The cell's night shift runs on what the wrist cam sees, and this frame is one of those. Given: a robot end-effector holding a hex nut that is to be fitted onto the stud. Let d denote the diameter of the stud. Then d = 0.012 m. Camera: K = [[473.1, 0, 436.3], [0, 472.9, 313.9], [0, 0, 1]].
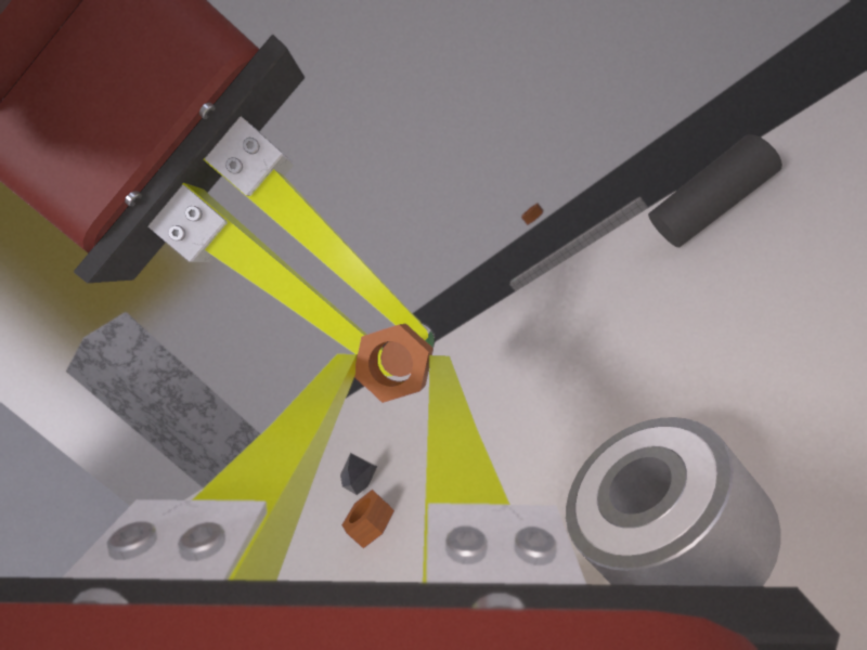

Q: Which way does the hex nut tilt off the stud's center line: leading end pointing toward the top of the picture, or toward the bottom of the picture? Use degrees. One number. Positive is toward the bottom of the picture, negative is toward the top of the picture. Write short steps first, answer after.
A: Leading end at (398, 359)
10 mm back along its center line: (390, 363)
If it were straight, that would be at (393, 364)
The difference has a component of 0.6 px toward the top of the picture
At about 3.63 px/mm, that's 0.6 / 3.63 = 0.2 mm
Its tail end leans asin(0.2 / 10) = 1° that way, so its leading end points toward the bottom of the picture
Final answer: 1
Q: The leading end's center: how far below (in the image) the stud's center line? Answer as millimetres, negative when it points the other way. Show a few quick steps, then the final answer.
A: Leading end at (398, 359), stud at (399, 358)
Gap along the axis ≈ 3.6 mm
Pushed straight on, it lands at (400, 358)
Its miss has a component of 0.1 px toward the top of the picture
Scale that way ≈ 3.29 px/mm
Offset = 0.1 / 3.29 = 0.0 mm
Final answer: 0.0
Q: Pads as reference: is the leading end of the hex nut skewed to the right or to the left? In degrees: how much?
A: right, 8 deg
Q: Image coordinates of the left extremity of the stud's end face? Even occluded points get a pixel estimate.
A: (380, 358)
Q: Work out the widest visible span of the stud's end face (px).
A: 38 px
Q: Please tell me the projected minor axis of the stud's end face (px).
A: 37 px
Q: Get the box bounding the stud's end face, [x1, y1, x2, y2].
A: [380, 339, 418, 376]
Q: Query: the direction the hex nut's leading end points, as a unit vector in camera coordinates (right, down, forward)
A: [0.14, -0.02, 0.99]
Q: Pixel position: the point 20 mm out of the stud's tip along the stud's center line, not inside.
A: (390, 368)
